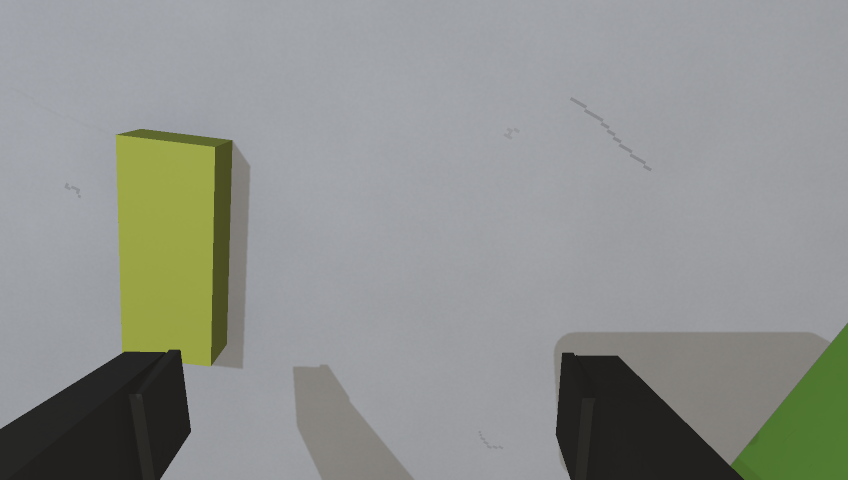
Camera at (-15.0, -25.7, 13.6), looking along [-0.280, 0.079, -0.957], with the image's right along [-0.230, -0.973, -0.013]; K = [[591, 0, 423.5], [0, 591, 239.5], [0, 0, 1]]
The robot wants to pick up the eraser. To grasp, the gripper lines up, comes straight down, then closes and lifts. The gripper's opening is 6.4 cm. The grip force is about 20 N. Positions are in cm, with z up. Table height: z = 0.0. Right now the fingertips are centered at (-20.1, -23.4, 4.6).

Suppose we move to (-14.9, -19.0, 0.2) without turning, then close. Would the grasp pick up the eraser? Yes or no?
Yes

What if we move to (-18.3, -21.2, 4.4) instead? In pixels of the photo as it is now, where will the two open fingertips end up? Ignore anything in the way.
(34, 319) and (407, 322)
